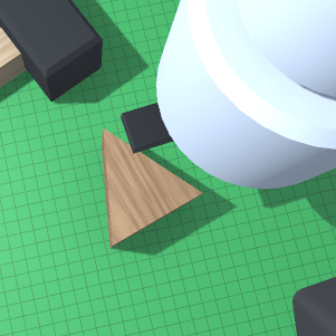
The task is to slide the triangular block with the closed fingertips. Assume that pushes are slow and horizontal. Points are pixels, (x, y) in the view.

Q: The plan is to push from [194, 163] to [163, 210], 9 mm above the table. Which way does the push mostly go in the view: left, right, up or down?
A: down

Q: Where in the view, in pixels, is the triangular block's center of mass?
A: [136, 193]

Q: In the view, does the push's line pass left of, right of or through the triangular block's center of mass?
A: Right of it

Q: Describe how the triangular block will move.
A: It slides, and turns clockwise by about 45° (seen from above).
